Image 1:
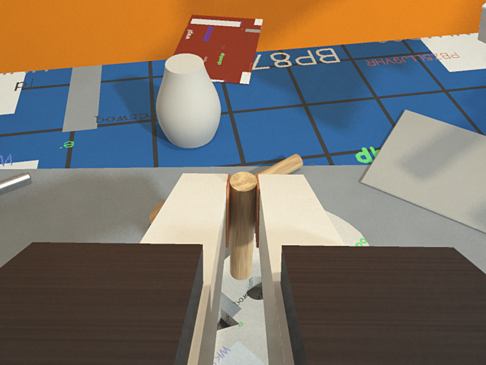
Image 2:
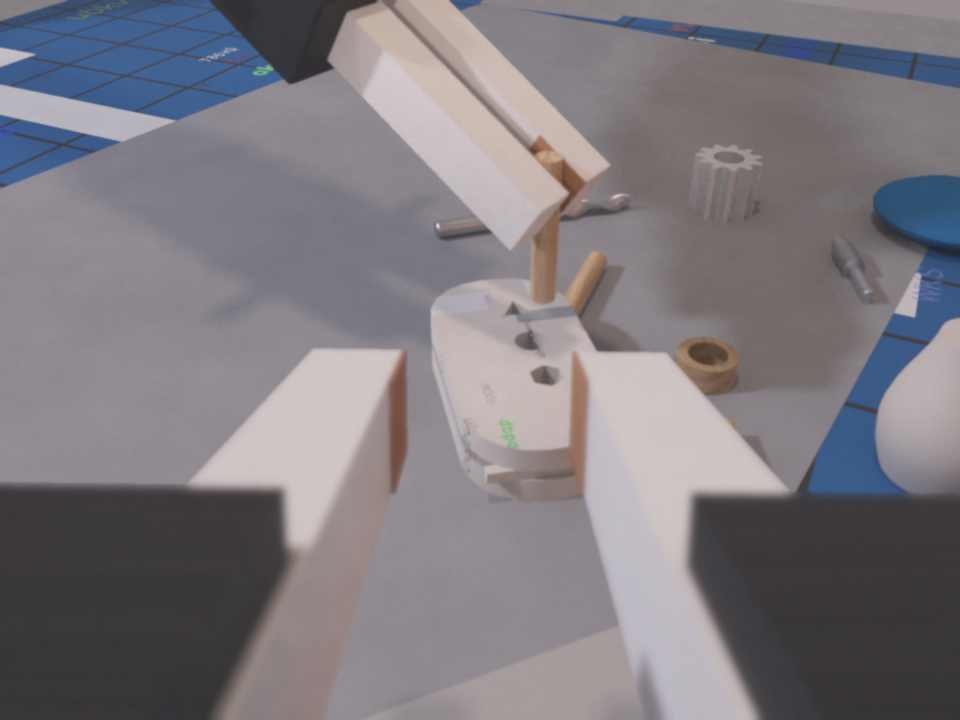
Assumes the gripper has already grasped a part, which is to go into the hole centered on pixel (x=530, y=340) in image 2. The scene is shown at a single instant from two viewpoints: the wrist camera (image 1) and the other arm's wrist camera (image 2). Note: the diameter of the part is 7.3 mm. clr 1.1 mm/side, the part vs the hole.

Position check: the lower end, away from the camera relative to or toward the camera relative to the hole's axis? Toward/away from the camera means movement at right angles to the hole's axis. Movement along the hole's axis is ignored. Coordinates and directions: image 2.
Away
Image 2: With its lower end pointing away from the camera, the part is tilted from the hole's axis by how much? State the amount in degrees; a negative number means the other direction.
0.6
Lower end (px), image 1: [240, 270]
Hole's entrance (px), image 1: [258, 287]
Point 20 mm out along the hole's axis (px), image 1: [260, 254]
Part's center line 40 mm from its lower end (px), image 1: [243, 188]
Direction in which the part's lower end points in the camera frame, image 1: [-0.02, 0.70, 0.71]
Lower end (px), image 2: [542, 297]
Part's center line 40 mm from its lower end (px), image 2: [548, 166]
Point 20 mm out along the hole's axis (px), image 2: [533, 281]
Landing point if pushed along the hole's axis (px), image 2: [540, 330]
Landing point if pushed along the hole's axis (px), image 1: [240, 289]
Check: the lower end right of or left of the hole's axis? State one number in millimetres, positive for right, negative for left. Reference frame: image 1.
-6.2
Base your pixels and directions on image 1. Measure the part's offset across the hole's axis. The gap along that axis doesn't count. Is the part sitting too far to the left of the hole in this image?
Yes
